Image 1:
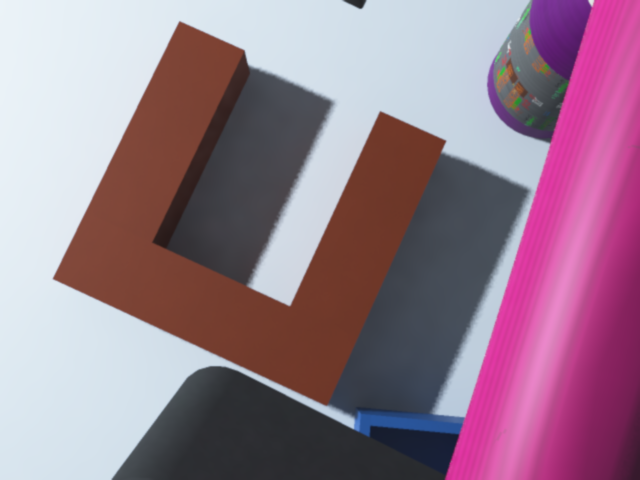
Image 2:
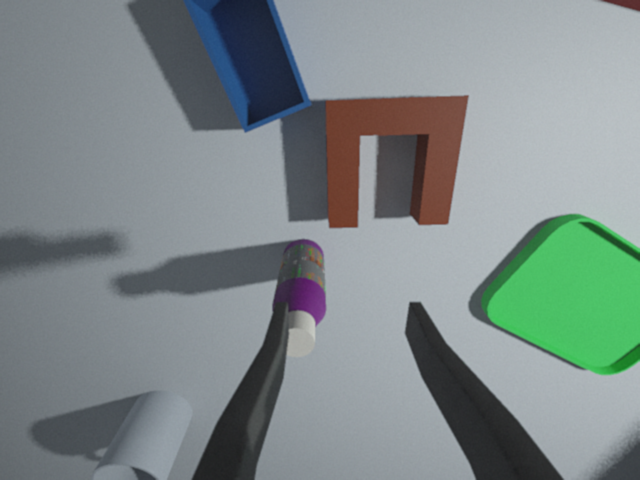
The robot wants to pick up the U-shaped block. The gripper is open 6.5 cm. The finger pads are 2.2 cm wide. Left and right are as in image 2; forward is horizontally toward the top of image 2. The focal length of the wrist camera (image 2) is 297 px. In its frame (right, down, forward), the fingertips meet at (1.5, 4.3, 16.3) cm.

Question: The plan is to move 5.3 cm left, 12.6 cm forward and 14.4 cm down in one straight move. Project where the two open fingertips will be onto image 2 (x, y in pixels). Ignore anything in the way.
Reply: (232, 77) and (312, 77)

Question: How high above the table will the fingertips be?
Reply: 3.1 cm

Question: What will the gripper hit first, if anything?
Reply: The tray

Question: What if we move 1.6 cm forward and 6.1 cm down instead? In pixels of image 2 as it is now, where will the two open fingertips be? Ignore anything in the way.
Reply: (294, 245) and (386, 244)

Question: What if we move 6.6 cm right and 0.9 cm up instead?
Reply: (412, 329) and (535, 328)
